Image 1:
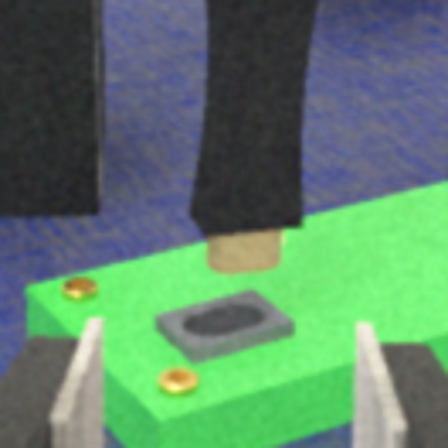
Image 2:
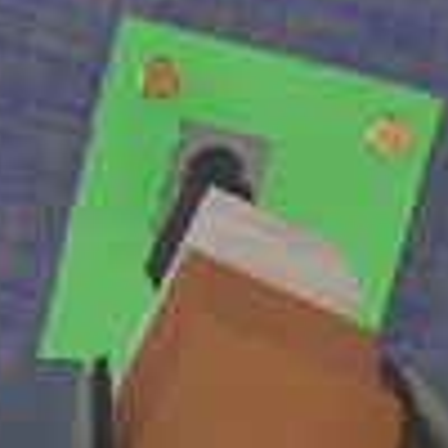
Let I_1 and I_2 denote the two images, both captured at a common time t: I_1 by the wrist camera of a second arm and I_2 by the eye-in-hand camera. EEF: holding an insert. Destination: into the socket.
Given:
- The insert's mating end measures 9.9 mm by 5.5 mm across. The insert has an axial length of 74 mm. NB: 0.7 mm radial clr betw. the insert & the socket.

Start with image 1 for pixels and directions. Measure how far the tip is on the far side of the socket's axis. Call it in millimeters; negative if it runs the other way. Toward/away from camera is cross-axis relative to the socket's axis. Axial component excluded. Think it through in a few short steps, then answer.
Image 1: tip at [243, 263], socket at [224, 318]
Image 2: tip at [194, 215], socket at [211, 195]
Let g be the gap along the axis, d the offset away from image 1's camera, and s the offset to the right in image 1
s ≈ 2.4 mm
In image 1 it looks 6.9 mm out along the axis: 0.88 g + 0.48 d = 6.9
In image 2 it looks 1.1 mm out along the axis: 0.22 g + 0.93 d + 0.29 s = 1.1
Solving: g = 8.7 mm, d = -1.6 mm
=> -1.6

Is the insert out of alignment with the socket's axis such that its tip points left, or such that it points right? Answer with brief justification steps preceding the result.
Tip at [243, 263]
30 mm back along its center line: [258, 37]
If it were straight, that would be at [246, 36]
The difference has a component of 12.8 px right
At about 8.41 px/mm, that's 12.8 / 8.41 = 1.5 mm
Its tail end leans asin(1.5 / 30) = 3° that way, so its tip points left
=> left

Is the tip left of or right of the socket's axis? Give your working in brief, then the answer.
Tip at [243, 263], socket at [224, 318]
Gap along the axis ≈ 8.7 mm
Pushed straight in, it lands at [242, 323]
Its miss has a component of 18.3 px right
Scale that way ≈ 7.73 px/mm
Offset = 18.3 / 7.73 = 2.4 mm
=> right

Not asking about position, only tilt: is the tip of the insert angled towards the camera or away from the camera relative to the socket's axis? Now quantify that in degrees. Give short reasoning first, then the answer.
Tip at [243, 263]
30 mm back along its center line: [258, 37]
If it were straight, that would be at [246, 36]
The difference has a component of 0.2 px towards the camera
At about 2.81 px/mm, that's 0.2 / 2.81 = 0.1 mm
Its tail end leans asin(0.1 / 30) = 0° that way
=> 0 degrees
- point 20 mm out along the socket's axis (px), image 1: [225, 176]
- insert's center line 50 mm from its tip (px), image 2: [228, 360]
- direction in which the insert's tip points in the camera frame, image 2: [-0.03, -0.31, 0.95]
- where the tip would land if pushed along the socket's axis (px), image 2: [187, 200]

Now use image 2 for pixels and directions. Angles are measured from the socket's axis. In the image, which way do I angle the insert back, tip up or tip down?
Tip down
